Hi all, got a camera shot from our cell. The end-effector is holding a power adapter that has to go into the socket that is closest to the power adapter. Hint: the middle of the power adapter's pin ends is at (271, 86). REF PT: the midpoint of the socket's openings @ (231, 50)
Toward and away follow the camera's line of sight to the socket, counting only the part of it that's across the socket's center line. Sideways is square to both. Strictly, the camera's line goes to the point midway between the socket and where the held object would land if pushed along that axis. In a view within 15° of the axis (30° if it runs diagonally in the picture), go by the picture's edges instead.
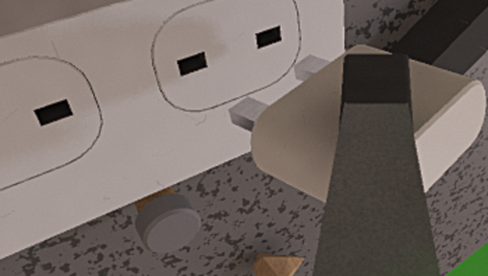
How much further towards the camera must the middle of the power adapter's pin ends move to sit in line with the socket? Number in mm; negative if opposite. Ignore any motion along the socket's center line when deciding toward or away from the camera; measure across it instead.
0.9

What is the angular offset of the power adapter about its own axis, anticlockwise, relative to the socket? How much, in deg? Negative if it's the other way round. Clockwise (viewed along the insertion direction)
1
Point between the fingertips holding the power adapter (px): (376, 122)
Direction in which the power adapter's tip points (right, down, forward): [-0.79, -0.31, 0.53]
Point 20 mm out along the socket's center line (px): (265, 89)
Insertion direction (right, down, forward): [-0.56, -0.56, 0.61]
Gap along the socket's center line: 19.5 mm
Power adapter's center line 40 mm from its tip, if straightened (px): (359, 186)
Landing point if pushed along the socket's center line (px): (237, 48)
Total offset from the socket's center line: 1.8 mm
